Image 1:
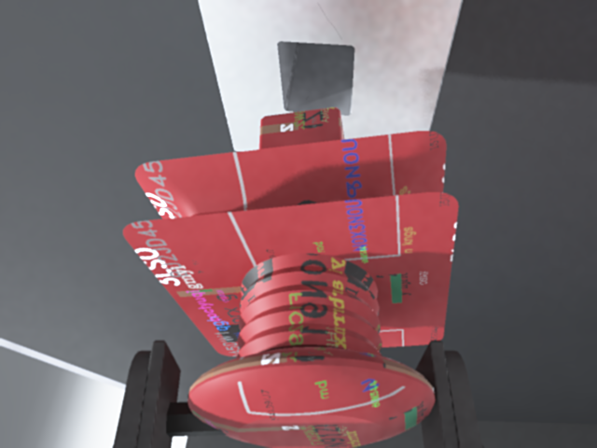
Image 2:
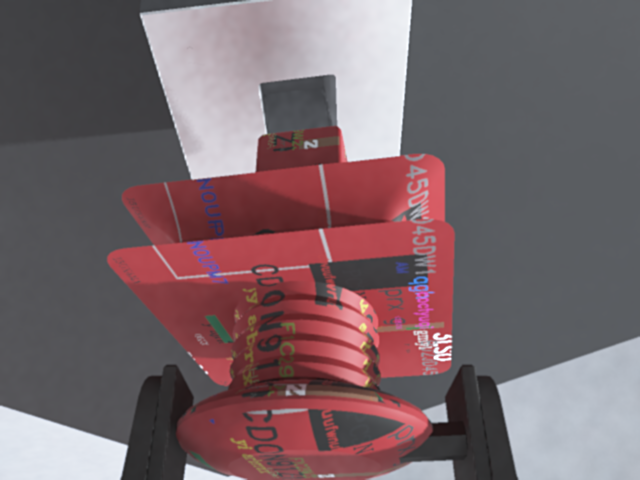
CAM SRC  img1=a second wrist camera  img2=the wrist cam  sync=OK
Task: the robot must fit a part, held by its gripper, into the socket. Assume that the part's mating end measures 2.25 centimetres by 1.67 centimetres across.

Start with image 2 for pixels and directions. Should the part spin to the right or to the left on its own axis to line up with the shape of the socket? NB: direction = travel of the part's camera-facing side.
Right

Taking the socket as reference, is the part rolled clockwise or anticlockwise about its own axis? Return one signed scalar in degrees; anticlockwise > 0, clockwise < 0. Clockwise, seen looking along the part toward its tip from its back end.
+7.4

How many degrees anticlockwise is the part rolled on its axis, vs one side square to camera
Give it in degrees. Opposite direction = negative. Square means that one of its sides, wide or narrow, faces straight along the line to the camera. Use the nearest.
+11.2

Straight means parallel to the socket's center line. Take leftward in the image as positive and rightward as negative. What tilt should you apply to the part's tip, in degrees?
8.1°

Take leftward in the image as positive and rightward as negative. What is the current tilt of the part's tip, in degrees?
-8.1°

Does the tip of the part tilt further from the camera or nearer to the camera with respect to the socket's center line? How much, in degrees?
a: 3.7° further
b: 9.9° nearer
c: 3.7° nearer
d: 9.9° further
c

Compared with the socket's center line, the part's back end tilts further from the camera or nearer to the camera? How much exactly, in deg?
Further, 3.7°

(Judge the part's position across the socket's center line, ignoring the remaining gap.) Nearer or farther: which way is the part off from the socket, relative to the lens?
Nearer

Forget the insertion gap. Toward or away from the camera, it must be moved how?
Away from the camera

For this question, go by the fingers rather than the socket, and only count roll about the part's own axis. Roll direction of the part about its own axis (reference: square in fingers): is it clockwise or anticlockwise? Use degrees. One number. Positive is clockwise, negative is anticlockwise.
-9.8

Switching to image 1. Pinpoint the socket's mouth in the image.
(316, 81)

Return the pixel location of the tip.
(307, 145)

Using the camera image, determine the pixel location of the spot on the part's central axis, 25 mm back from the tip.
(309, 241)

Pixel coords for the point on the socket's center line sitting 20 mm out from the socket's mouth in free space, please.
(305, 149)

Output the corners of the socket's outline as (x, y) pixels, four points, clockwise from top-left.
(276, 40), (355, 45), (351, 116), (284, 111)

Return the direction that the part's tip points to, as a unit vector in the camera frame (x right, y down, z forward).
[0.00, -0.83, 0.56]

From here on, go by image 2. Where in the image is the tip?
(309, 165)

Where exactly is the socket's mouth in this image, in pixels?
(300, 119)

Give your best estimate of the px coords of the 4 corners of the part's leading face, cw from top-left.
(259, 134), (339, 125), (352, 192), (283, 199)

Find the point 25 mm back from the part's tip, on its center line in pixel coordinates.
(307, 266)

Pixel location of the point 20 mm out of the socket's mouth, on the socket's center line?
(311, 180)

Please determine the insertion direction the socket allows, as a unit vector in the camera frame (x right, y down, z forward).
[-0.13, -0.78, 0.61]

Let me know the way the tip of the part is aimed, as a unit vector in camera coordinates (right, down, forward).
[0.00, -0.83, 0.56]

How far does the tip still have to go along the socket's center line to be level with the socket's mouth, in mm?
17.4 mm

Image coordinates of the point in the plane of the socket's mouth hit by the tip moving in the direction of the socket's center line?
(299, 112)

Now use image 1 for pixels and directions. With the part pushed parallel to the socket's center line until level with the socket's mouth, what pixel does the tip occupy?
(317, 87)
